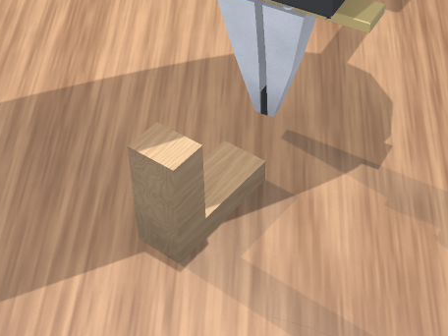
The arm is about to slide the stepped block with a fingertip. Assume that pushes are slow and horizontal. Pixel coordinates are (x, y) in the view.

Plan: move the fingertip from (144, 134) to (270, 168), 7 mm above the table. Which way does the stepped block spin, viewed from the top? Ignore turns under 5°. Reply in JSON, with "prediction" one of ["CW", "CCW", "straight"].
{"prediction": "CW"}
